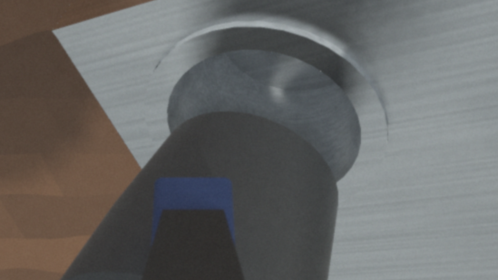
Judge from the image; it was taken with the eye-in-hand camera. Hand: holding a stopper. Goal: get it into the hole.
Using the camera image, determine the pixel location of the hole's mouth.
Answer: (261, 132)
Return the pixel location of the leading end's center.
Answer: (246, 185)
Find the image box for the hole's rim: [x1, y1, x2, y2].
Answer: [167, 50, 360, 200]
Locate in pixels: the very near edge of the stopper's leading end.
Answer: (266, 118)
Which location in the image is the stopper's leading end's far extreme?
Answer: (230, 239)
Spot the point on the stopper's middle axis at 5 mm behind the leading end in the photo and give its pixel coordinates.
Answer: (236, 208)
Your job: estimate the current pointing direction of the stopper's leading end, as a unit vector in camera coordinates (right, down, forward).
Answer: [0.35, -0.69, 0.63]
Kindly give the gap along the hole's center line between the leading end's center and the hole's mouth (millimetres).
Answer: 12 mm
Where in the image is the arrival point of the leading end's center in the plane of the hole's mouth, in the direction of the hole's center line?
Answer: (262, 131)
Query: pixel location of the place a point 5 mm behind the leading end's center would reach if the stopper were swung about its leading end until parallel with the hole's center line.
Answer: (239, 209)
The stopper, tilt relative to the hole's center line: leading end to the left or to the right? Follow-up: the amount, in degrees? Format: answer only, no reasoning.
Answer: right, 6°
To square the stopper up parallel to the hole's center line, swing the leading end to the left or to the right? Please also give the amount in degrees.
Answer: left, 6°
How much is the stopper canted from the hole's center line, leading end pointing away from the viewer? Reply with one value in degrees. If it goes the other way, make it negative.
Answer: 0
